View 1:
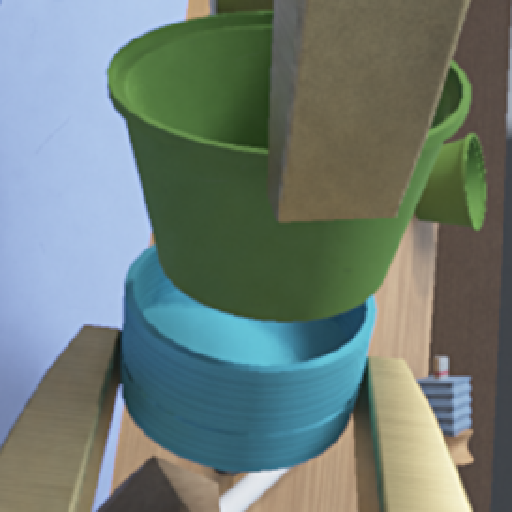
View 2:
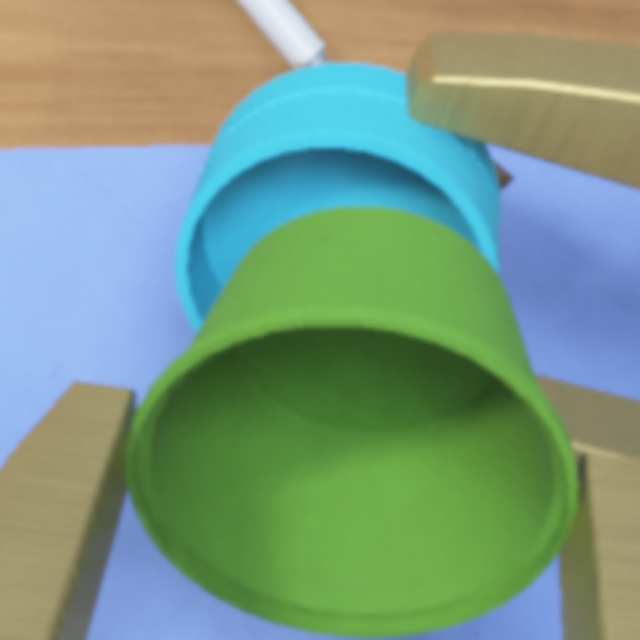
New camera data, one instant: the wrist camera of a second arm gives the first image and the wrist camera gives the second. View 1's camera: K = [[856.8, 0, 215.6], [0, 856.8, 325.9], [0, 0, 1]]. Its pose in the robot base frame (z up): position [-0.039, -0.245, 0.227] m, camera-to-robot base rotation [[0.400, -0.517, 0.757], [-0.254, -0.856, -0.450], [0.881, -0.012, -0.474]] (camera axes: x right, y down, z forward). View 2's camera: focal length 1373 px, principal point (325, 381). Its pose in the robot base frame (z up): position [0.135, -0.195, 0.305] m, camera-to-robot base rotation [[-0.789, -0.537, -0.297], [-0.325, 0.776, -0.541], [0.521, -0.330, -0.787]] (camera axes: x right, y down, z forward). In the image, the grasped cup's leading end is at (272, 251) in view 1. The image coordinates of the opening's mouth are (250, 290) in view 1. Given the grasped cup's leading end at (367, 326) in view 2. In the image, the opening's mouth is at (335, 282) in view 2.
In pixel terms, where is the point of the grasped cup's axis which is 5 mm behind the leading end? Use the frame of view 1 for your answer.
(274, 225)

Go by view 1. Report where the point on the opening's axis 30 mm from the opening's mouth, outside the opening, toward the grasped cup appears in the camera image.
(272, 136)

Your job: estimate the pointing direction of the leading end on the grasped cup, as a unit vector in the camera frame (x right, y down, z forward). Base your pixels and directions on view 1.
[-0.03, 0.78, 0.62]

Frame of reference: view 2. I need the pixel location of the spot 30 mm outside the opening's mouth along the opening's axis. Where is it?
(310, 414)

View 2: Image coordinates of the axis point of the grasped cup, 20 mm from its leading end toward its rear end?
(355, 429)

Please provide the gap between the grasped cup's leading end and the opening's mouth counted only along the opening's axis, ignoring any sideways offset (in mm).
11.7 mm

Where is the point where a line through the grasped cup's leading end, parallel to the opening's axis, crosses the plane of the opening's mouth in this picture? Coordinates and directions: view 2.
(374, 279)

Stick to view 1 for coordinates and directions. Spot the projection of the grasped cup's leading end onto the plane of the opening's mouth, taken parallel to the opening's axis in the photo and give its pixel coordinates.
(264, 308)

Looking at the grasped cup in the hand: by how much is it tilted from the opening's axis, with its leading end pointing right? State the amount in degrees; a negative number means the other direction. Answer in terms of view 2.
-1.4

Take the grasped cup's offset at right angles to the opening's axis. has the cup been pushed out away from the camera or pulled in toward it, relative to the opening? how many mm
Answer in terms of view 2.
pulled in toward the camera, 1.6 mm

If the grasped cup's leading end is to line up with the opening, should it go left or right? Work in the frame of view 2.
left

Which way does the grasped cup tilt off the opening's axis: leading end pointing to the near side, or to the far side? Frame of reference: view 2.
near side

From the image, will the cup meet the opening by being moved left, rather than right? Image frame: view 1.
Yes
